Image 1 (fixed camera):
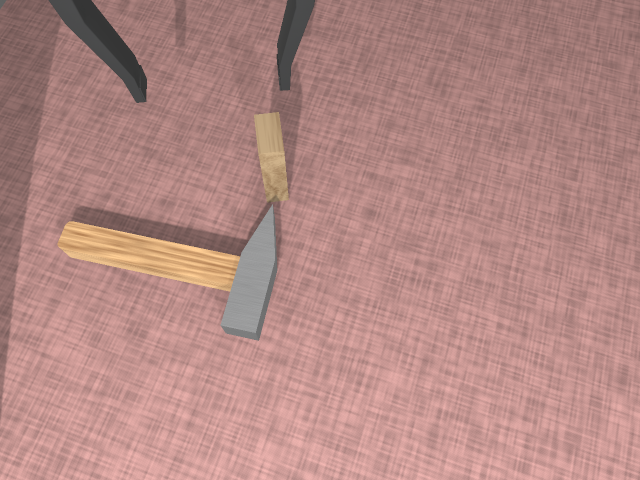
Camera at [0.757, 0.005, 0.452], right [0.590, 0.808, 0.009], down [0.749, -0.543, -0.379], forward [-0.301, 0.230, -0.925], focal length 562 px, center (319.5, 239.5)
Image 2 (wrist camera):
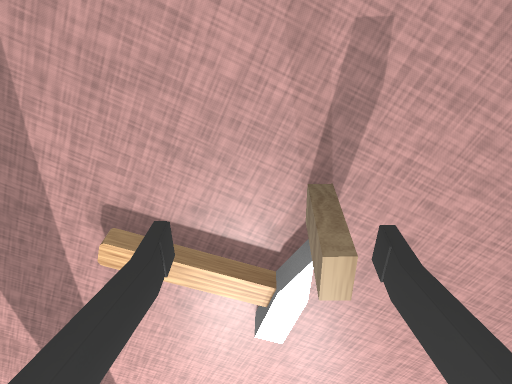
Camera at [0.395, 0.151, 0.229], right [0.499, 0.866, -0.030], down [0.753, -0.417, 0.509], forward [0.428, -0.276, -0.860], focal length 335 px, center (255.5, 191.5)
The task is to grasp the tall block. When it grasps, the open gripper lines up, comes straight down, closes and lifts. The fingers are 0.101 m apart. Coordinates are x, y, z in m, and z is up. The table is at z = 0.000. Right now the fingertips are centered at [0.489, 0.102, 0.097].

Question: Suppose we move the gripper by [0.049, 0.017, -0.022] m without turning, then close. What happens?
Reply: It's held firmly, and lifts cleanly.

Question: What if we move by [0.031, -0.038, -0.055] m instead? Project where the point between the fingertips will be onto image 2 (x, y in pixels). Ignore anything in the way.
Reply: [245, 241]

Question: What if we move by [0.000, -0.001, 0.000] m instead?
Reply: [271, 240]

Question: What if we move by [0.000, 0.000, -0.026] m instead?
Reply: [272, 211]

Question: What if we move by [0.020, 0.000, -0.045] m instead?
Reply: [286, 217]
